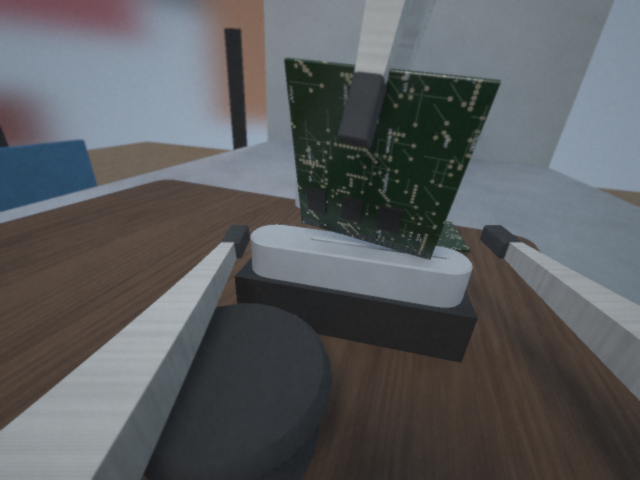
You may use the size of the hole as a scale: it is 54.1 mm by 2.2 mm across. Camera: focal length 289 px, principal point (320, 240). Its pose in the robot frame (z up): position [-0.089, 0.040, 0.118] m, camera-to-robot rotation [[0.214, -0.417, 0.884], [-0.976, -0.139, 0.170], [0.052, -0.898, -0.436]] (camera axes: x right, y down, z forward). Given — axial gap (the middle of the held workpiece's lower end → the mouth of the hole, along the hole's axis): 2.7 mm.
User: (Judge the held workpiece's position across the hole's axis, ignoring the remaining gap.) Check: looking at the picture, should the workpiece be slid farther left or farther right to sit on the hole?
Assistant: Farther right
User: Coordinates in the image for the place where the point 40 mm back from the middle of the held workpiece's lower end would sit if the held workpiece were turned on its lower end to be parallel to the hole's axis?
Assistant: (375, 134)
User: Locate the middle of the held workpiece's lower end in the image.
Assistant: (362, 239)
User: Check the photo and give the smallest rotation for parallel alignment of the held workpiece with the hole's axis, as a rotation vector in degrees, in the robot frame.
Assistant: [0, 22, 0]
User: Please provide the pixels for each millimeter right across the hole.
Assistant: 2.5
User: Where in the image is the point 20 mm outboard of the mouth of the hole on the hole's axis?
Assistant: (384, 200)
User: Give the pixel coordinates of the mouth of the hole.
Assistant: (377, 247)
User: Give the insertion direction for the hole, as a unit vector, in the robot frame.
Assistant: [0.00, 0.00, -1.00]
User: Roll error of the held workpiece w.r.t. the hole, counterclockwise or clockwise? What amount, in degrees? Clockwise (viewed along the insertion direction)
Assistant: clockwise, 11°
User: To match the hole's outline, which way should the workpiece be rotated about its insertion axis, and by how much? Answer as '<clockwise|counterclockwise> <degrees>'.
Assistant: counterclockwise 11
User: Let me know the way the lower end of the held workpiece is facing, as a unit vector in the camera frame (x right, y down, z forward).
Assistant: [0.03, 0.68, 0.74]
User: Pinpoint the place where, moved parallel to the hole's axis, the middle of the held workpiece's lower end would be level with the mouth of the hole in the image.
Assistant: (361, 245)
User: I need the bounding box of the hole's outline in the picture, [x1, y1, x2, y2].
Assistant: [311, 237, 447, 259]
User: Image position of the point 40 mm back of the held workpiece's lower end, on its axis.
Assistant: (372, 148)
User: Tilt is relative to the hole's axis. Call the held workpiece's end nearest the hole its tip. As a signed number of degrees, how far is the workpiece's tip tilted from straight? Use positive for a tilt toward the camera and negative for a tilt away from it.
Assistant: -22°
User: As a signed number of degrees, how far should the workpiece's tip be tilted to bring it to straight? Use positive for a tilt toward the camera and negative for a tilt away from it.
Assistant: +22°
